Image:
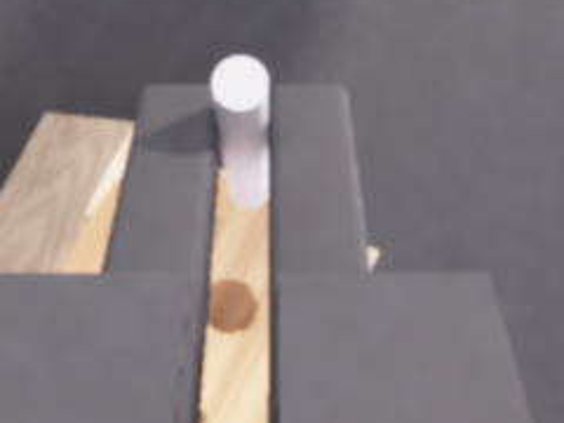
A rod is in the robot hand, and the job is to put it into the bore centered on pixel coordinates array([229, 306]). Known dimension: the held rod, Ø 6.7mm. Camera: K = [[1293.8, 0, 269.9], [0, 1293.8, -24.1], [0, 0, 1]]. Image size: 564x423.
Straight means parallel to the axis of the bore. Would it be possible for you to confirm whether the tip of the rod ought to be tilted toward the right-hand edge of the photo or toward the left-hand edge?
It ought to be tilted toward the left-hand edge.
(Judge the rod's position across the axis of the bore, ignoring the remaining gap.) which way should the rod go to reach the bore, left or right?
left
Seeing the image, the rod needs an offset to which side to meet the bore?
The left
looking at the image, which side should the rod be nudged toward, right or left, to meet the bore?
left
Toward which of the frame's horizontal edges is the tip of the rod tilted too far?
Toward the bottom edge
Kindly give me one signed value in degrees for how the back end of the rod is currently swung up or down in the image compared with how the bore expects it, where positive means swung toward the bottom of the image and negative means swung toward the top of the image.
-8°
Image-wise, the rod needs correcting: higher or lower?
Lower
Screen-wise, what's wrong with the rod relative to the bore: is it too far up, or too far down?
It's too far up on the screen.
